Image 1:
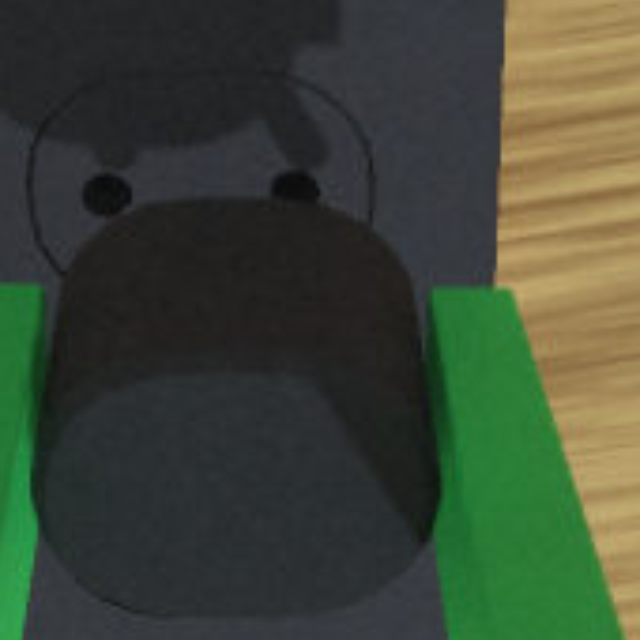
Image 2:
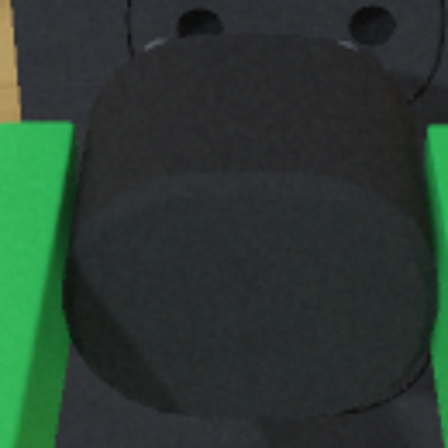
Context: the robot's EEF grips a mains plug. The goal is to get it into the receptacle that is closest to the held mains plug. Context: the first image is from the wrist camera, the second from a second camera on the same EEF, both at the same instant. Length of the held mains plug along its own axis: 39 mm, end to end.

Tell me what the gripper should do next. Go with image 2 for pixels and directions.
Shift the mains plug 3.8 mm right. Then guide it straight in.
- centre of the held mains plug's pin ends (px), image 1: (237, 219)
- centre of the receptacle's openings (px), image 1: (200, 194)
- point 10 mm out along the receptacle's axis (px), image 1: (197, 251)
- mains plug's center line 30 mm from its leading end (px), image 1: (236, 423)
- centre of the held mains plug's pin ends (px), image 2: (251, 54)
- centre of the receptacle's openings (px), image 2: (285, 27)
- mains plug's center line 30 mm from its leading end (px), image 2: (250, 240)
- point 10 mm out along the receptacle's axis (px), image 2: (287, 79)
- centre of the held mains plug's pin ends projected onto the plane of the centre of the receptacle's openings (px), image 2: (251, 29)
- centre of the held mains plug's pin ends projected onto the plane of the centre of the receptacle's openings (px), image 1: (237, 191)
